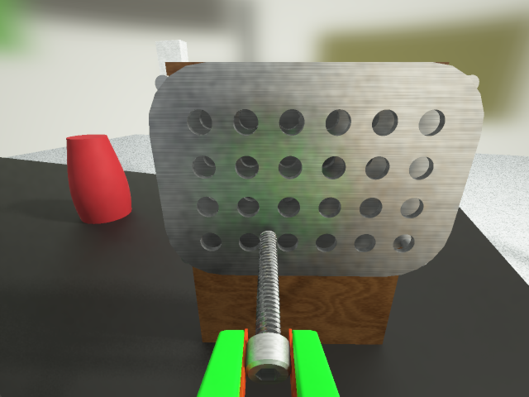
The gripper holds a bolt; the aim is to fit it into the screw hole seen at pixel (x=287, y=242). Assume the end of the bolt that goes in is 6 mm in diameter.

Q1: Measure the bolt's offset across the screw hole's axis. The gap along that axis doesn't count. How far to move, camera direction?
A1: 3.8 mm away from the camera.
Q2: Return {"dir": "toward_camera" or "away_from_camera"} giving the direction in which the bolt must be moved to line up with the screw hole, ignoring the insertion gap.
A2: {"dir": "away_from_camera"}
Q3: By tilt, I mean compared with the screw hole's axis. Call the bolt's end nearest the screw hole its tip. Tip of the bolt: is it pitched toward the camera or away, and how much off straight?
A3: Toward, 8.6°
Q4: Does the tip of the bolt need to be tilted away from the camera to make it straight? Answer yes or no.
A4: yes
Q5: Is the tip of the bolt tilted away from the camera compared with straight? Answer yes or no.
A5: no
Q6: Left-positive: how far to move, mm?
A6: -6.7 mm
